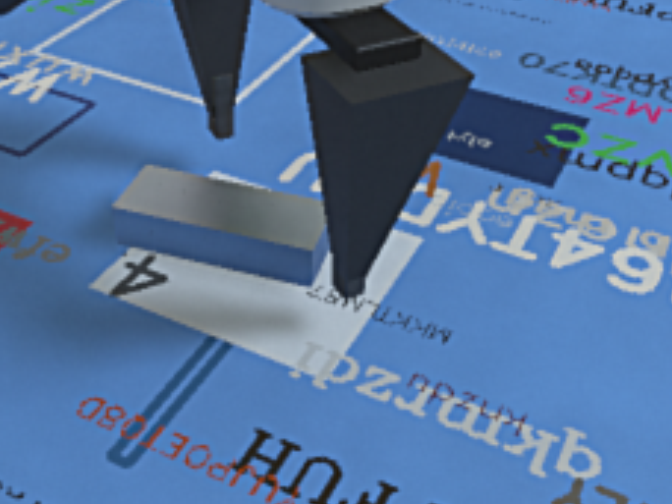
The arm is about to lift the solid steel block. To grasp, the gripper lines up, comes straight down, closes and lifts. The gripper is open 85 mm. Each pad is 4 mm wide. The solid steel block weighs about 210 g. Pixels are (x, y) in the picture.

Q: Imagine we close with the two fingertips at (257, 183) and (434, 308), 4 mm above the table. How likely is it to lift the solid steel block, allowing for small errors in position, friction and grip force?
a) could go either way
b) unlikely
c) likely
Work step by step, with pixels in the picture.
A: Way in: clear.
The fingers overlap it by 11 mm from their tips.
They only catch its edge, so the first finger pushes it aside.
Answer: b
